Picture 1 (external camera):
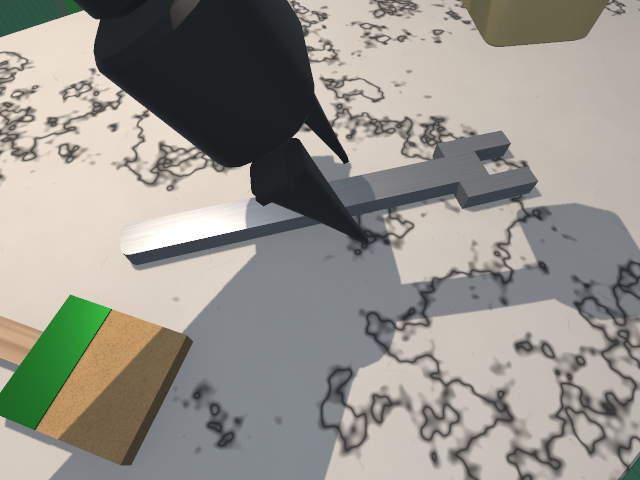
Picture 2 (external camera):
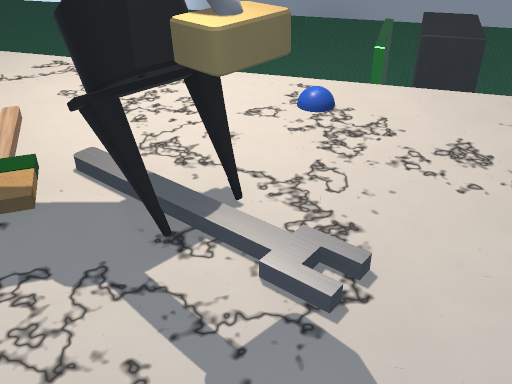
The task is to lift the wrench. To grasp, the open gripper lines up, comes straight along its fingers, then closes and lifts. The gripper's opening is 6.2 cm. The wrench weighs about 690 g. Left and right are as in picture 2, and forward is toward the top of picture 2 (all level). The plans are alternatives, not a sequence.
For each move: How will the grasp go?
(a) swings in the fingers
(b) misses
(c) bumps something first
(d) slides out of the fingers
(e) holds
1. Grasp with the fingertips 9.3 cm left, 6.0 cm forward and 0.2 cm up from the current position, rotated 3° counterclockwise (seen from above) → a
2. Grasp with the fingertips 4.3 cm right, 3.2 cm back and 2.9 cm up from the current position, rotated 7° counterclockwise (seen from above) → b
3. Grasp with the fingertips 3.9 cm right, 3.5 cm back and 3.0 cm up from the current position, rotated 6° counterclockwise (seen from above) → b
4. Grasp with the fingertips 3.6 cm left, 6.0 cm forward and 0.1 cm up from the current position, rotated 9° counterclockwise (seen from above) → c
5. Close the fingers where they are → e
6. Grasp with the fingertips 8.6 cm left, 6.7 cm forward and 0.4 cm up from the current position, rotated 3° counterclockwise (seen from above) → a
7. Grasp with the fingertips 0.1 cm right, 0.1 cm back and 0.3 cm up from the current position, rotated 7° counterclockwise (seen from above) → e
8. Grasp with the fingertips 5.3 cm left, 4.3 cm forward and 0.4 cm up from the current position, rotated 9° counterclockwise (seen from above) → a
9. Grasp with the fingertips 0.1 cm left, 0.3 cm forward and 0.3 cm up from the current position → e
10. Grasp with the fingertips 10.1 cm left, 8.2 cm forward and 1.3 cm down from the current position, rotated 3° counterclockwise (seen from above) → c
